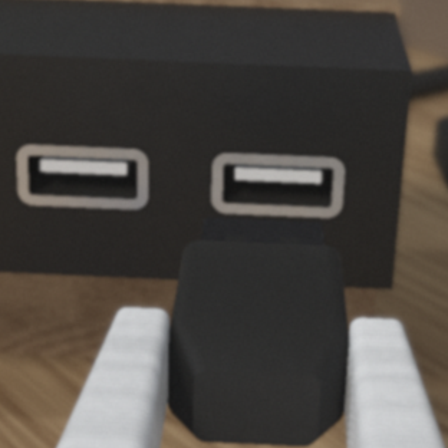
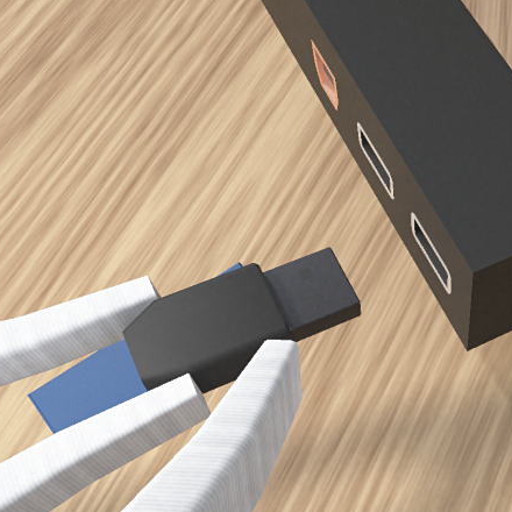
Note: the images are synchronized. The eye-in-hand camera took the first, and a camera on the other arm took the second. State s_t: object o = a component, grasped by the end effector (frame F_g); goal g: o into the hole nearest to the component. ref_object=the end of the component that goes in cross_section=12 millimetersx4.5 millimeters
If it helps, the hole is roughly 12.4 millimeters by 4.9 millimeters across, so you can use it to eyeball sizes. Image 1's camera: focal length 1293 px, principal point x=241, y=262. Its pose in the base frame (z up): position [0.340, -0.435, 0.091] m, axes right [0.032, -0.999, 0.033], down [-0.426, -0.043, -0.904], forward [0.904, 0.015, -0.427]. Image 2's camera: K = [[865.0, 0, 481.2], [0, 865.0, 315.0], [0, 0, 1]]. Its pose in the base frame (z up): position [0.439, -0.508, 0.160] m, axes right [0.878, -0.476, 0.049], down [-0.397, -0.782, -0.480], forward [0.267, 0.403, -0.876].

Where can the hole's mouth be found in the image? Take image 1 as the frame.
x=277, y=185
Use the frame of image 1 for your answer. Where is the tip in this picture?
x=262, y=239
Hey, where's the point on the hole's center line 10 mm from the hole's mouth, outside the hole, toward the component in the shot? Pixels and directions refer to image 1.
x=277, y=221
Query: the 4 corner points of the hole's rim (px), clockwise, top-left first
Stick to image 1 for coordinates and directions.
x=223, y=162, x=334, y=167, x=331, y=208, x=221, y=203
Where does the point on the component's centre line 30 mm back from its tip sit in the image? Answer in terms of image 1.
x=257, y=380
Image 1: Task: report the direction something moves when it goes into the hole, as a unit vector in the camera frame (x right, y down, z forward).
[0.03, -0.43, 0.90]
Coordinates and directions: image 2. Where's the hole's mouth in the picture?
x=430, y=253
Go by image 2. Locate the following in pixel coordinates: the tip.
x=346, y=280
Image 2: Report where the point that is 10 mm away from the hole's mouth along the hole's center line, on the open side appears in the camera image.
x=376, y=275
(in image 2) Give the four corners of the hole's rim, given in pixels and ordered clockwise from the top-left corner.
x=414, y=217, x=448, y=273, x=447, y=288, x=414, y=233
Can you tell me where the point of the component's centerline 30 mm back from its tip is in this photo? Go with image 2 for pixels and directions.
x=166, y=352
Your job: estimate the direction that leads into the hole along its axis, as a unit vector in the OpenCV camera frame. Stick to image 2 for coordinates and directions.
[0.88, -0.40, 0.27]
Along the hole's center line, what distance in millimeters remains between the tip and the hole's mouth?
14.9 mm
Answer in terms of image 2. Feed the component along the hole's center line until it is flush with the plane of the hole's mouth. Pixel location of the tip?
x=427, y=246
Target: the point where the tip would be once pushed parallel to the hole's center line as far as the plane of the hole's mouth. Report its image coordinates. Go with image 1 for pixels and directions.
x=264, y=184
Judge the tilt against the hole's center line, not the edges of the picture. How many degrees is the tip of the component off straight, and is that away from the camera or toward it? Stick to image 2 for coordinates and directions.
2°, away from the camera
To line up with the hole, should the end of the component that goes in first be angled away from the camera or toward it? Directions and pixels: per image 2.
toward
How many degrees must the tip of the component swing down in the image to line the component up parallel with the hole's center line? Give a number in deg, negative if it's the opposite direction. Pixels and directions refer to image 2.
-1
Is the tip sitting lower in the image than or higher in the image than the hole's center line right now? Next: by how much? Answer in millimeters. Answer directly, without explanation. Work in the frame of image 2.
Higher, 1.3 mm
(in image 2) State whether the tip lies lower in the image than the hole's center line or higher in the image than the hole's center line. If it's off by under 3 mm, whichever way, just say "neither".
neither
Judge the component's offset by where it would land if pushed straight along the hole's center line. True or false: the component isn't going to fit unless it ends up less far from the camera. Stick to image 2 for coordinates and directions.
True
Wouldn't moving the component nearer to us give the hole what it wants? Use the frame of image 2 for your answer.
Yes
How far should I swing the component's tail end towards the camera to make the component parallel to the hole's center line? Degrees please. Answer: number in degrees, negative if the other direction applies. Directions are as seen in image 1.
-2
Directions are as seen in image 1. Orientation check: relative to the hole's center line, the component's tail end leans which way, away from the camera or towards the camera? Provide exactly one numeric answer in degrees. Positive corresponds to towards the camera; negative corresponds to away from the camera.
2
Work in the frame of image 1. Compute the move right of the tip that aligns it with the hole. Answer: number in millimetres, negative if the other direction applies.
1.4
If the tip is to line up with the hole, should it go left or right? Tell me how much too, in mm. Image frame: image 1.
Right, 1.4 mm
